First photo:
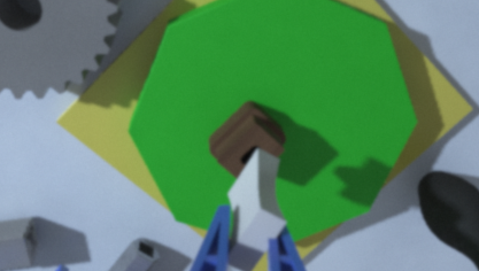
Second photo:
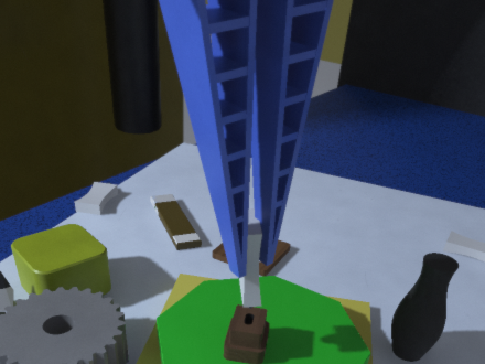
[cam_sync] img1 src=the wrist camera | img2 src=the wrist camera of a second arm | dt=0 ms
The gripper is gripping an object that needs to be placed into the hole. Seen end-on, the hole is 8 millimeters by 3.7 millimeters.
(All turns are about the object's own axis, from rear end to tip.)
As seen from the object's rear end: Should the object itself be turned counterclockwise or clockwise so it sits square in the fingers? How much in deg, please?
Counterclockwise, 31 degrees
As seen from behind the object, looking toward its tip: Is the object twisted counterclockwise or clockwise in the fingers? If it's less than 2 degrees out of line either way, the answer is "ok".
Clockwise
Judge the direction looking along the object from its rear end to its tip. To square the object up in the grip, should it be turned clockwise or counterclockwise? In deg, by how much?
Counterclockwise, 31 degrees
